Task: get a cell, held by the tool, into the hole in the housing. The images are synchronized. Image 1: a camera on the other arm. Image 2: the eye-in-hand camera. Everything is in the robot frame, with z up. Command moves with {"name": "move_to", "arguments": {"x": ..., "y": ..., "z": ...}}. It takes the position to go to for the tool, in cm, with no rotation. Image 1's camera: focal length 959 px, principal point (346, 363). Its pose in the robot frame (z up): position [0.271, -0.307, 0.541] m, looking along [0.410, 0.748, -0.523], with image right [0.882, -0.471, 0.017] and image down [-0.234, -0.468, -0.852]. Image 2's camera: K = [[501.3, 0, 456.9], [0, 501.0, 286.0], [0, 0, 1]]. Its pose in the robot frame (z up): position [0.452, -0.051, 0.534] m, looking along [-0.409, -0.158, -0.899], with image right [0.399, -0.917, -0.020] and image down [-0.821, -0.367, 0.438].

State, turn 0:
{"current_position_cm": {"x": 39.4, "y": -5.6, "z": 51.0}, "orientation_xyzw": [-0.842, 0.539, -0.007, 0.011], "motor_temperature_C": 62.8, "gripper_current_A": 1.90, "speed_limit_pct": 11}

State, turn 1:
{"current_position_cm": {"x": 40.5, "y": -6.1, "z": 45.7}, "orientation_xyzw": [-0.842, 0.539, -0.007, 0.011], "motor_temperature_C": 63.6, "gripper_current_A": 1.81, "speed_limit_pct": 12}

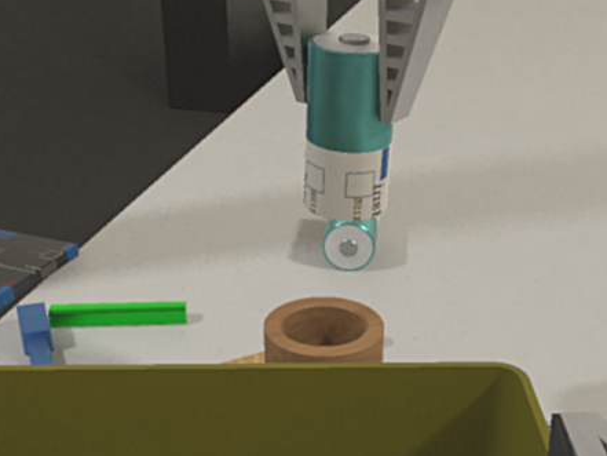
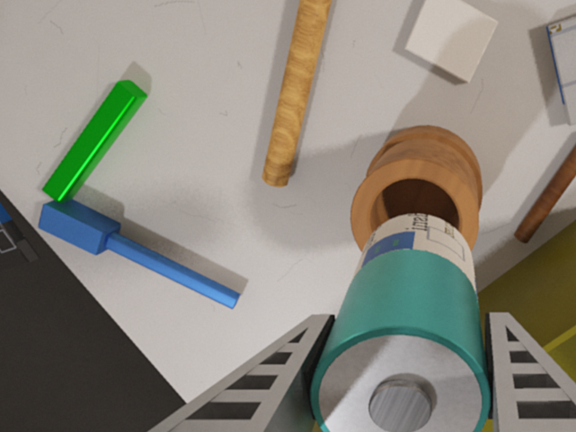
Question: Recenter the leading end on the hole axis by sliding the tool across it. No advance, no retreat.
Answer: {"name": "move_to", "arguments": {"x": 39.9, "y": -5.8, "z": 45.7}}
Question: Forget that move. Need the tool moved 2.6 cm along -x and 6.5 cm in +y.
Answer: {"name": "move_to", "arguments": {"x": 37.9, "y": 0.4, "z": 45.7}}
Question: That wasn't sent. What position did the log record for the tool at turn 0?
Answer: {"x": 39.4, "y": -5.6, "z": 51.0}
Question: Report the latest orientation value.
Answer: [-0.842, 0.539, -0.007, 0.011]
